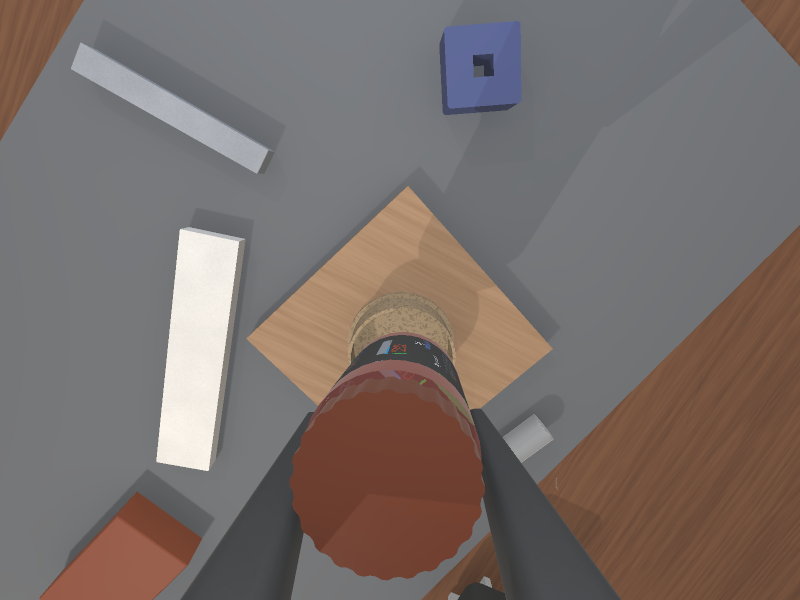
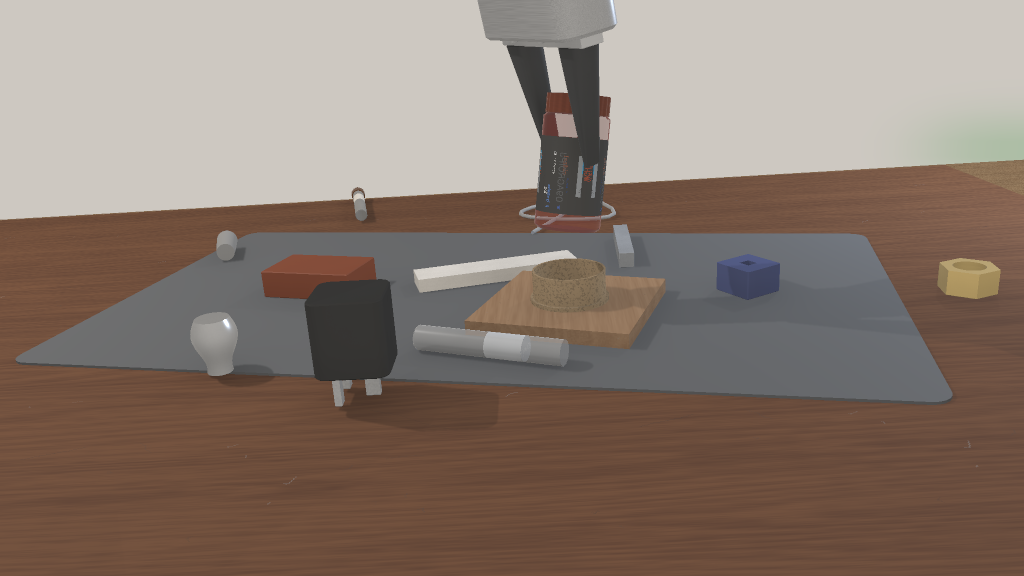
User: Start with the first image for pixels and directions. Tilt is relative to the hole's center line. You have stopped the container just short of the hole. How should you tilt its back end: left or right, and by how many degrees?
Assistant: Right, 3°

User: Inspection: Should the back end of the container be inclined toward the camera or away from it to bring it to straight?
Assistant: The back end should be inclined 11° away from the camera.

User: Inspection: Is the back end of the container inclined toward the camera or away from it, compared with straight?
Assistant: The back end is inclined 11° toward the camera.

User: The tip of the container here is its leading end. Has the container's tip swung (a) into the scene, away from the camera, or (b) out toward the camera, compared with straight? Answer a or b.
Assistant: a
